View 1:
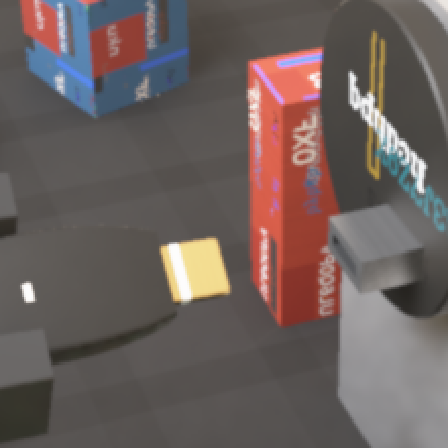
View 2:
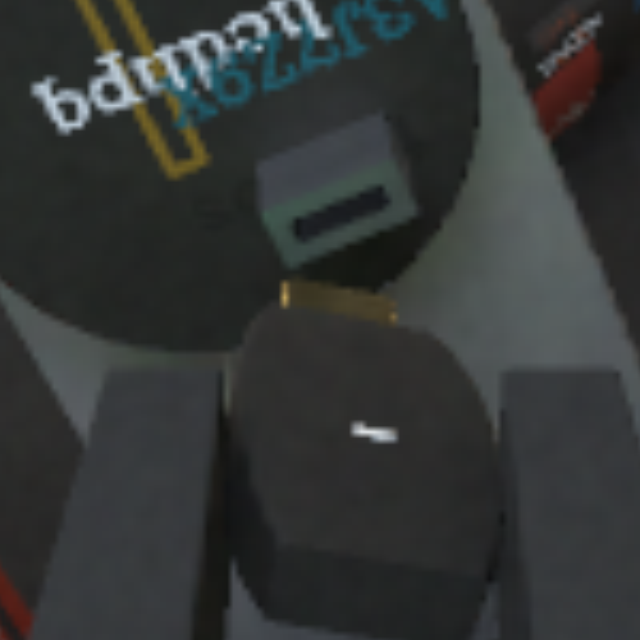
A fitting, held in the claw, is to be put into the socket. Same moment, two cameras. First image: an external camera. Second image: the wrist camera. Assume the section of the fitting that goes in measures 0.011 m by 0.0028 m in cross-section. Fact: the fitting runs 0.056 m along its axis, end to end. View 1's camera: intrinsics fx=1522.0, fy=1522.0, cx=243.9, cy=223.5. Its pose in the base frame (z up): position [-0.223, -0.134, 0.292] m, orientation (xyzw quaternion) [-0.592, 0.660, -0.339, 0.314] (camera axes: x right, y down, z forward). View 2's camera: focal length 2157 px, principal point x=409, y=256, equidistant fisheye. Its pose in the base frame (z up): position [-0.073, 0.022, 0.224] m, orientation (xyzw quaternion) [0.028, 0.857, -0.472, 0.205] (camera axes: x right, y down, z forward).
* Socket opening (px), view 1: x=344, y=255
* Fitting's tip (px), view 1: x=221, y=267
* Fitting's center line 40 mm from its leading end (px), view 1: x=11, y=304
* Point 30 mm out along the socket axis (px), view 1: x=197, y=290
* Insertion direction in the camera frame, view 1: [0.94, -0.21, 0.28]
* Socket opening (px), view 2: x=340, y=214
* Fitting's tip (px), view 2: x=337, y=299
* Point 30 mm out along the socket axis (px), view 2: x=359, y=353
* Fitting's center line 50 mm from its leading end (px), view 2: x=370, y=561
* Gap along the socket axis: 0.0250 m
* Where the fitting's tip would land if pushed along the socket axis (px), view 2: x=323, y=187
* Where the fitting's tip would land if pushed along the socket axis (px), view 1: x=344, y=238

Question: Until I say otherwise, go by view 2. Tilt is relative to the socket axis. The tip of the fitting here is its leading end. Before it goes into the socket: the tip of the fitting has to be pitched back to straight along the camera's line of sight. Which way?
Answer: Toward the lens

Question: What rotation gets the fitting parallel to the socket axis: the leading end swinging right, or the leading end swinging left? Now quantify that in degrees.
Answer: Left, 0.1°

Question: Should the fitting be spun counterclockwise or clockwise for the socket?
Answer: Counterclockwise

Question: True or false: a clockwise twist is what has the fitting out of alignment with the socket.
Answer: True

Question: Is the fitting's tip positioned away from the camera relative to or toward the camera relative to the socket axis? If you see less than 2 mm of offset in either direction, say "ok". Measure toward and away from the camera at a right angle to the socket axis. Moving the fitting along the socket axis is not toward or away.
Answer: Toward

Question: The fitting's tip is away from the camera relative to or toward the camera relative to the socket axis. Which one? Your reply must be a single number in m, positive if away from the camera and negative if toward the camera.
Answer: -0.0035

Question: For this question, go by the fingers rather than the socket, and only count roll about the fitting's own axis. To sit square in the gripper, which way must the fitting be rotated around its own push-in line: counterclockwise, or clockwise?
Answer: It must be rotated counterclockwise, by 13.4 degrees.

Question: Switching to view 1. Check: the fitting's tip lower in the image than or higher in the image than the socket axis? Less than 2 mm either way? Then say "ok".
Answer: Higher

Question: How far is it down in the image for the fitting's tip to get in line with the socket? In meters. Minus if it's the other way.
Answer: 0.0032

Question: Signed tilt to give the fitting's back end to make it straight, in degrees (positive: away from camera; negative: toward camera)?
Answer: +4.1°

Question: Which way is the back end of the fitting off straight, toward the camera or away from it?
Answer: Toward the camera, by 4.1°.
